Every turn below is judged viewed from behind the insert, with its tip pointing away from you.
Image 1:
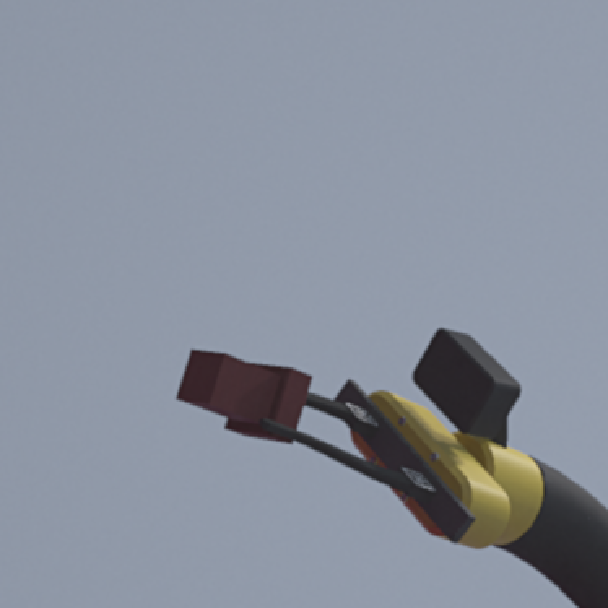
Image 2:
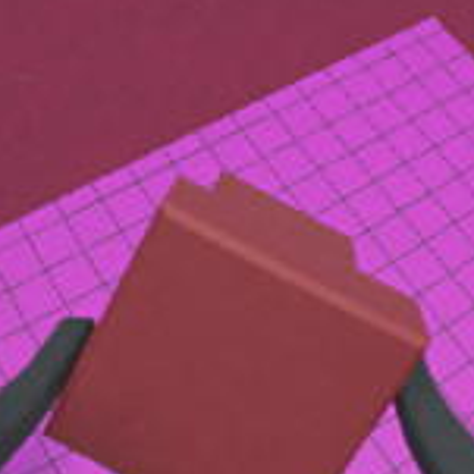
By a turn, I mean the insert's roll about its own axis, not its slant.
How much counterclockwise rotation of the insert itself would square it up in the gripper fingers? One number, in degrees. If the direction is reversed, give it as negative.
29
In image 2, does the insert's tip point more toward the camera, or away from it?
away
